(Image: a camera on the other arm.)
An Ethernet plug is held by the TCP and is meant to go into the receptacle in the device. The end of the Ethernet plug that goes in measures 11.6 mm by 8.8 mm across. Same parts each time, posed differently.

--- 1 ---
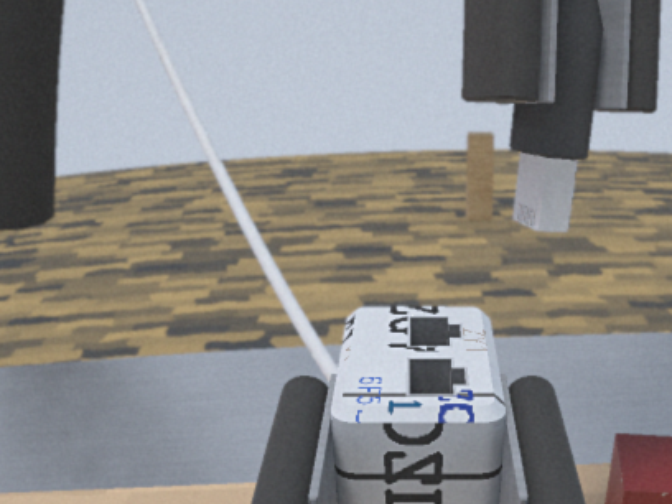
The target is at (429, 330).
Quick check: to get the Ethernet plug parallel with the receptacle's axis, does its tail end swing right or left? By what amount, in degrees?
Left, 4°

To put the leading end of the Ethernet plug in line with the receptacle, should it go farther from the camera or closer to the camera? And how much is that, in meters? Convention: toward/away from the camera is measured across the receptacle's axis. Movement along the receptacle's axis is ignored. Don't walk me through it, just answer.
Closer, 0.0222 m

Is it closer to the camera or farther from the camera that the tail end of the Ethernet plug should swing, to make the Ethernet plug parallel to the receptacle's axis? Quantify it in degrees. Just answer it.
Closer, 9°

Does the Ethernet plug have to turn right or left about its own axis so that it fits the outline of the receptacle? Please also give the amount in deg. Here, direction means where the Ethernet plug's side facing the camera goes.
Left, 20°

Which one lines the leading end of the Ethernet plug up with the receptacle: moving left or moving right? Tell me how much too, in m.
Left, 0.0206 m
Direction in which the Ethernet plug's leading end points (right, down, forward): [-0.08, 0.91, 0.41]

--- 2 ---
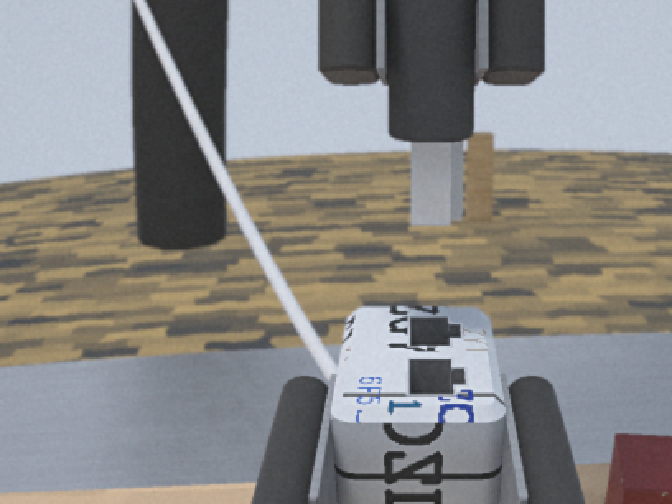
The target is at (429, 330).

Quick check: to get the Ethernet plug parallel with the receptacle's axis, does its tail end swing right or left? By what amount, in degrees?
0°

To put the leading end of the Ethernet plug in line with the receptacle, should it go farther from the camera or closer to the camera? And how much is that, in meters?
0.0000 m

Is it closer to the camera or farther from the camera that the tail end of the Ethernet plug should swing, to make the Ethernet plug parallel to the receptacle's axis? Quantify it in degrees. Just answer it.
0°

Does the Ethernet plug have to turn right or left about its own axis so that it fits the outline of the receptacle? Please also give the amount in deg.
0°

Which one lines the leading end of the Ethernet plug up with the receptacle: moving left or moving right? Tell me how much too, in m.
0.0000 m
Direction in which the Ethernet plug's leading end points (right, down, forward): [0.00, 0.84, 0.54]

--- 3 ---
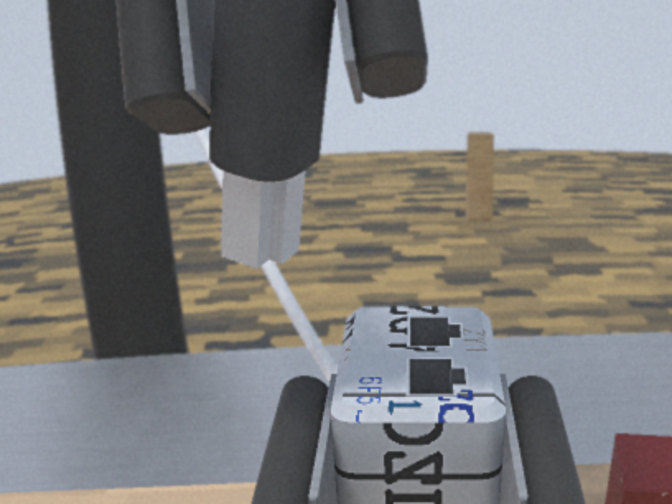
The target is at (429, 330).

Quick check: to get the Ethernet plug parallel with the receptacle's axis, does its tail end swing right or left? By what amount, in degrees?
Left, 7°

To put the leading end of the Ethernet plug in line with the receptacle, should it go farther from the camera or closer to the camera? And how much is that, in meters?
Farther, 0.0185 m

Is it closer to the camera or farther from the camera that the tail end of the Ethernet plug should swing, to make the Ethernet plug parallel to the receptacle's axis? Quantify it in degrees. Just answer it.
Farther, 10°

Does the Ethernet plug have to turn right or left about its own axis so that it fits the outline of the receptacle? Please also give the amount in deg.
Right, 24°

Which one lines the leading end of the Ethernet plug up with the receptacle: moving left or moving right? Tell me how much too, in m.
Right, 0.0281 m
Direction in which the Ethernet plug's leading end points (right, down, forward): [-0.14, 0.74, 0.66]

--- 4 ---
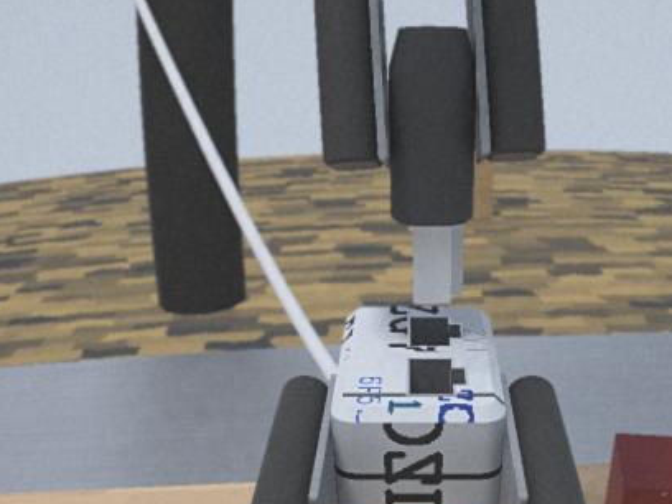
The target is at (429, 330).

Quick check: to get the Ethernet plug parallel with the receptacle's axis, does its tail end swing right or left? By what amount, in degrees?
0°

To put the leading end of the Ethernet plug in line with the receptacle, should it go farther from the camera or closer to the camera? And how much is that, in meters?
Closer, 0.0001 m

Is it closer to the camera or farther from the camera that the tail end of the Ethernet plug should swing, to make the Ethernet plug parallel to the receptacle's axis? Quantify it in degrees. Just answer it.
0°

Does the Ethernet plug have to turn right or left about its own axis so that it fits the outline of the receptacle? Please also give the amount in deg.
0°

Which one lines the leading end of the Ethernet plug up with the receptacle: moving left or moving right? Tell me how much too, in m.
Left, 0.0003 m
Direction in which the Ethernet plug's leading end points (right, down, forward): [0.00, 0.84, 0.55]
